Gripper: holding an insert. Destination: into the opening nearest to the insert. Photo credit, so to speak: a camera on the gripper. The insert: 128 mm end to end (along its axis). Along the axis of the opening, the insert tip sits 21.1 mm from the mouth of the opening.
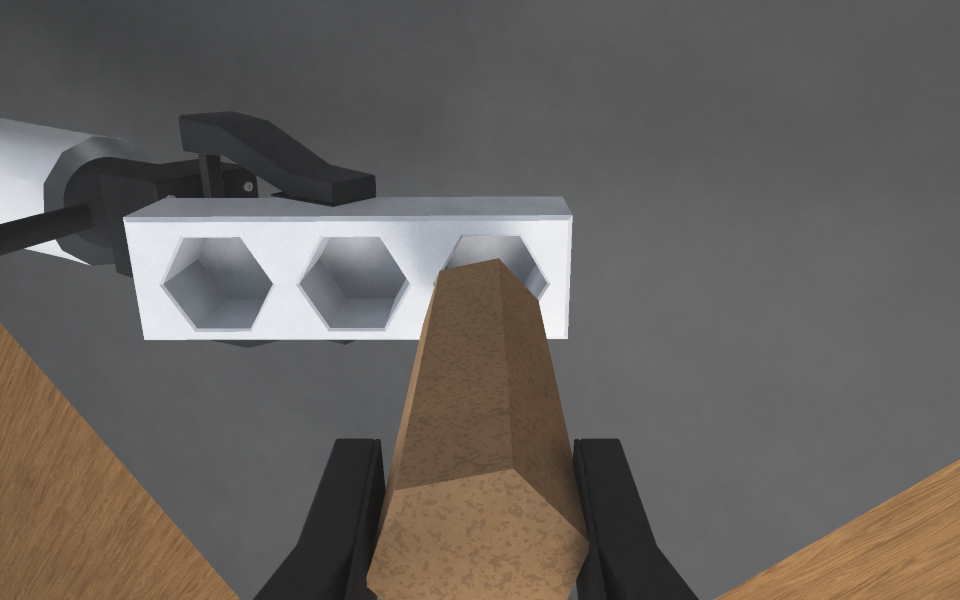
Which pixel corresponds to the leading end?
(480, 312)

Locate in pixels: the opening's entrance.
(491, 283)

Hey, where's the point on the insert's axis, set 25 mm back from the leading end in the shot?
(479, 340)

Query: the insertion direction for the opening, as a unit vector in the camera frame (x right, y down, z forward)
[0.01, -0.33, 0.94]

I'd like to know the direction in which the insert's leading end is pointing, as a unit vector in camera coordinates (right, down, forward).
[0.01, -0.33, 0.94]

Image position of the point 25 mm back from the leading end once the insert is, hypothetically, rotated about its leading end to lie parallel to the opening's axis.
(479, 340)

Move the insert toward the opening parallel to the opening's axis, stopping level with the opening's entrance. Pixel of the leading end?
(480, 292)

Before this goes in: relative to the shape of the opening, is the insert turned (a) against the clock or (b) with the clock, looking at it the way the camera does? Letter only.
a

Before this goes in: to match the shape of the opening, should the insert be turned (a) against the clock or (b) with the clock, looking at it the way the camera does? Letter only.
b

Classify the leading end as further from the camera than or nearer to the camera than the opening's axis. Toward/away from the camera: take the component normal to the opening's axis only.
further

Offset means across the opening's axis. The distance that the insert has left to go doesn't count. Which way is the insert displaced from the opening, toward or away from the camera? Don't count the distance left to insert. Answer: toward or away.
away

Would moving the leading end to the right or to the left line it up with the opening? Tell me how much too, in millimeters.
4.1 mm right
